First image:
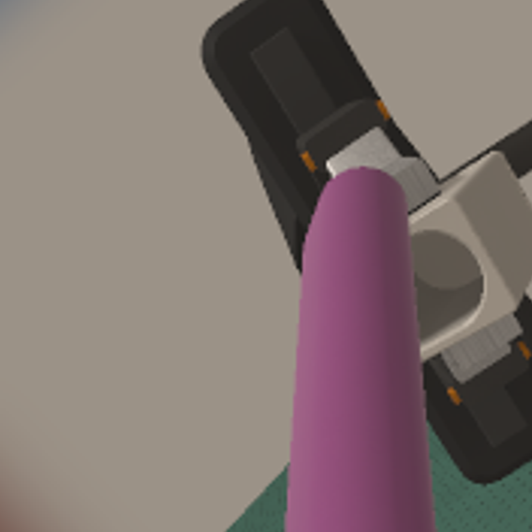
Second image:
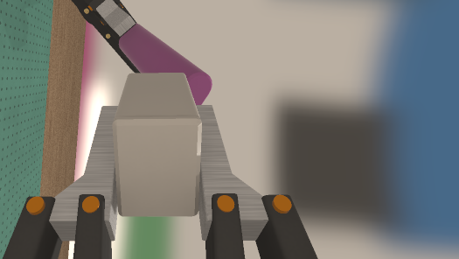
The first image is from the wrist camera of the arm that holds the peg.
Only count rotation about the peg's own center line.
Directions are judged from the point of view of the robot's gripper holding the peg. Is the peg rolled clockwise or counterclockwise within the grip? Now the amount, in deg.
clockwise, 20.4°
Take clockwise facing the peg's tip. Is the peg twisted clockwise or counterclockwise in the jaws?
counterclockwise
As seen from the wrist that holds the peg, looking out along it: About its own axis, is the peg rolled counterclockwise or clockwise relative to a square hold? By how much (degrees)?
clockwise, 20.4°
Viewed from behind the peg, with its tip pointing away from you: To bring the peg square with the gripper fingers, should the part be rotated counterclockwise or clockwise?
counterclockwise
